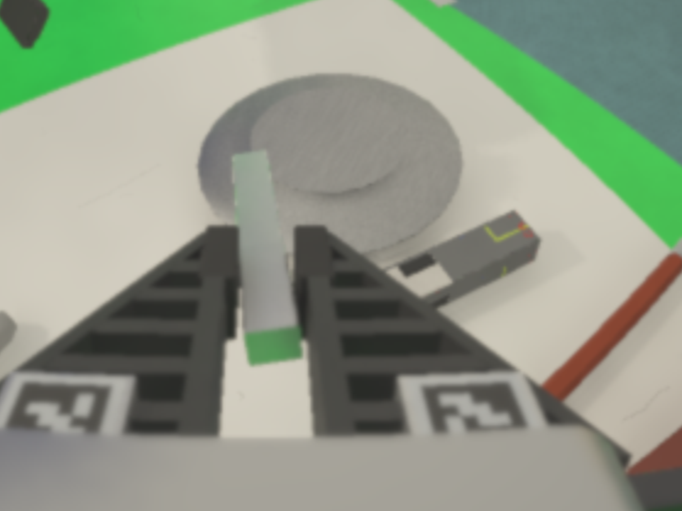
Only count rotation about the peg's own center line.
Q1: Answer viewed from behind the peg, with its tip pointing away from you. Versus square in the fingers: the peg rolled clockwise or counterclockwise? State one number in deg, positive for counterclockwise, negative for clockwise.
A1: +8
